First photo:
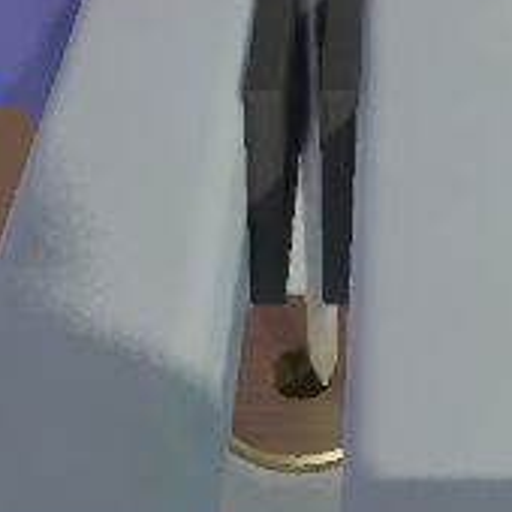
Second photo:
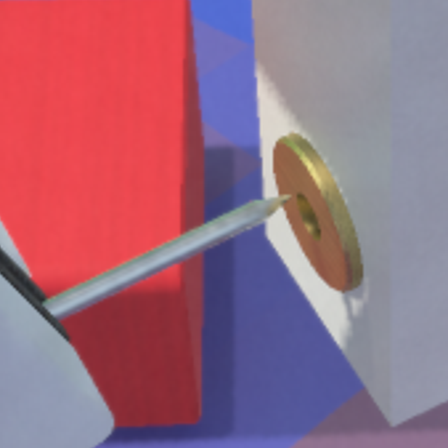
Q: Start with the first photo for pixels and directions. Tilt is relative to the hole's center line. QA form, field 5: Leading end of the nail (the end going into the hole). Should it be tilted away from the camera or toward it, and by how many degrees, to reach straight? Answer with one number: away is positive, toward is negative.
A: 5°

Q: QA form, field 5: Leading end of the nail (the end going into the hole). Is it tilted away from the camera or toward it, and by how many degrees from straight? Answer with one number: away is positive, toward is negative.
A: -5°

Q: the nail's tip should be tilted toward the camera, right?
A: no

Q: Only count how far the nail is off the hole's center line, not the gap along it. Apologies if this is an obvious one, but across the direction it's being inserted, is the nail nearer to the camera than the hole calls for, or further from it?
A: nearer

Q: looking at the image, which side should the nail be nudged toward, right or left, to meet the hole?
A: left

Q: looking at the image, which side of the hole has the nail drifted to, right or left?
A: right

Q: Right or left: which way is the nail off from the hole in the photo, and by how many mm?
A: Right, 2 mm
